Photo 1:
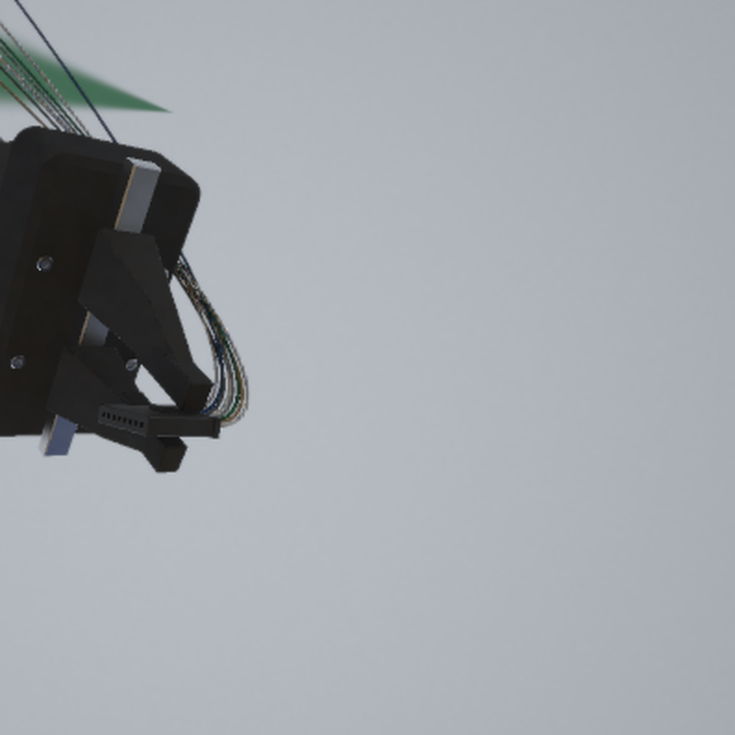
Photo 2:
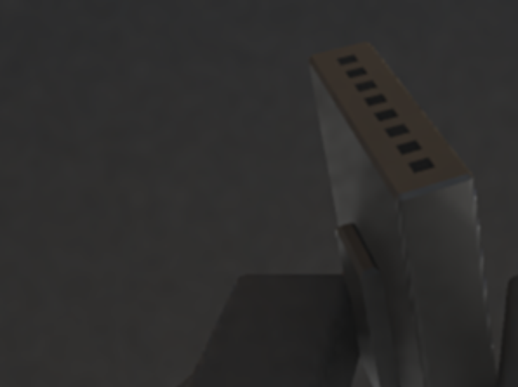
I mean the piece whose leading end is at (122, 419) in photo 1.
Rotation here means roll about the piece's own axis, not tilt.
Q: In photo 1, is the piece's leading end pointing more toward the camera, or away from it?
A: Toward
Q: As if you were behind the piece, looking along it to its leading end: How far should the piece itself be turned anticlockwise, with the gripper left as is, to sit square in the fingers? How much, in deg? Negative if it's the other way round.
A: 26.6
